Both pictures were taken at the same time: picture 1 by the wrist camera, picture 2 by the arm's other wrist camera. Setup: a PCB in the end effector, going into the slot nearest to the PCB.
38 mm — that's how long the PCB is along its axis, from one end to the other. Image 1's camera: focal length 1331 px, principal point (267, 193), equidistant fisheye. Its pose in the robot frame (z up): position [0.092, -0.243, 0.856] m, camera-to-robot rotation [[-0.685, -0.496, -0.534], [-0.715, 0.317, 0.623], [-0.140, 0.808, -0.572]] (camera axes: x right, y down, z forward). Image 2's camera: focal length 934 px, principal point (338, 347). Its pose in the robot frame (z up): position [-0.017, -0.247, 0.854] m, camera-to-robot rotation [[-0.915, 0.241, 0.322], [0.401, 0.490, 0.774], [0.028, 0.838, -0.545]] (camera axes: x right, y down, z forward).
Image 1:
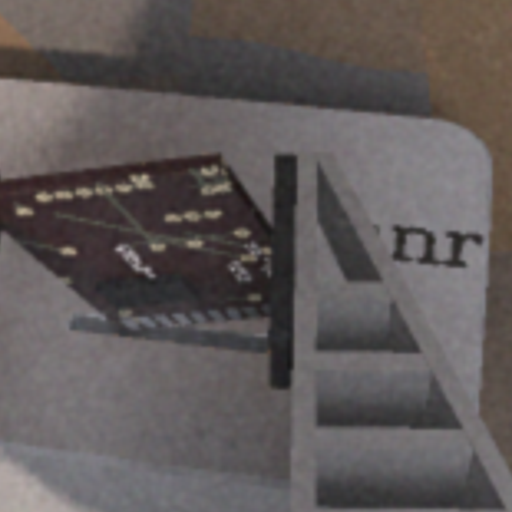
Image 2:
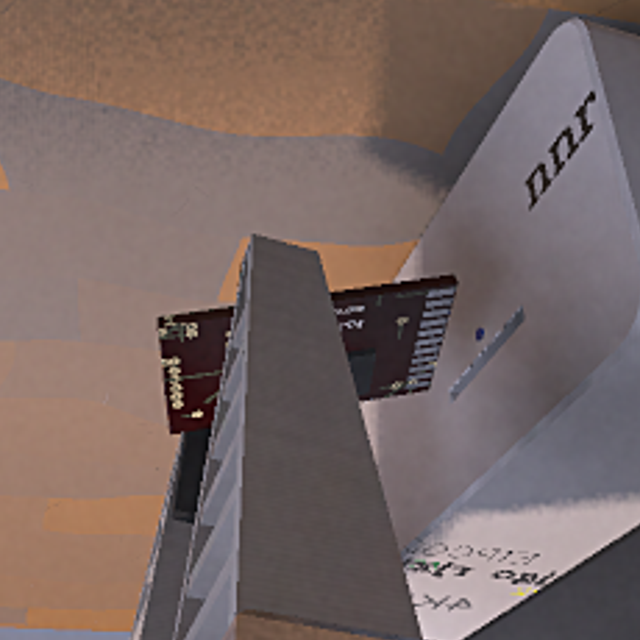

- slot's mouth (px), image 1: (168, 333)
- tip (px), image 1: (220, 315)
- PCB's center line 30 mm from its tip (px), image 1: (121, 211)
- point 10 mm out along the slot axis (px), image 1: (161, 289)
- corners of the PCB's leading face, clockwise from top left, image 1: (121, 317), (323, 299), (323, 313), (120, 330)
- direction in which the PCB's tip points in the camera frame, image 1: [0.27, 0.39, 0.88]
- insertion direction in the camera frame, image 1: [0.02, 0.58, 0.81]
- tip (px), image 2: (441, 336)
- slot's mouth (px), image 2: (483, 357)
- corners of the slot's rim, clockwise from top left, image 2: (521, 306), (523, 319), (450, 402), (449, 391)
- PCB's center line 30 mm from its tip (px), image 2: (224, 370)
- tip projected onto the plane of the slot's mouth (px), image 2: (508, 347)
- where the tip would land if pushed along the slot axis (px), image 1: (224, 359)

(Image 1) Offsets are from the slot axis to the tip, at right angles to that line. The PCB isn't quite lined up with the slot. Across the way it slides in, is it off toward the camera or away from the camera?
toward

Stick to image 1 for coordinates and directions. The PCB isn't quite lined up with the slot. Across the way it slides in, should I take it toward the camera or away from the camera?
away

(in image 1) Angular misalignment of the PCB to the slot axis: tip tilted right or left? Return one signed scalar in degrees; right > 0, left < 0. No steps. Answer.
15.7

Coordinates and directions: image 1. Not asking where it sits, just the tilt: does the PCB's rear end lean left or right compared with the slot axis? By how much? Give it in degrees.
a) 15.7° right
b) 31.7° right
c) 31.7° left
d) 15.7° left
d

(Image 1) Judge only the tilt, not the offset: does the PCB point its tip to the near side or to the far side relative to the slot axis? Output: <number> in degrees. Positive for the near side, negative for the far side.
-9.0

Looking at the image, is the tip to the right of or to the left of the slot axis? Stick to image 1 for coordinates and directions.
right

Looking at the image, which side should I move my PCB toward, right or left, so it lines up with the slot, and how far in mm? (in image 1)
Left, 6.1 mm

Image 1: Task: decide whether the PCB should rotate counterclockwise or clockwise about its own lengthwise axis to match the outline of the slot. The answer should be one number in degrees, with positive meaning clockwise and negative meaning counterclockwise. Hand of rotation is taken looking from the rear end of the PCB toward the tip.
6.5

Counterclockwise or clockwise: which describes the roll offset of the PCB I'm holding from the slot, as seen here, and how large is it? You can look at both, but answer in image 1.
Counterclockwise, 6.5°.
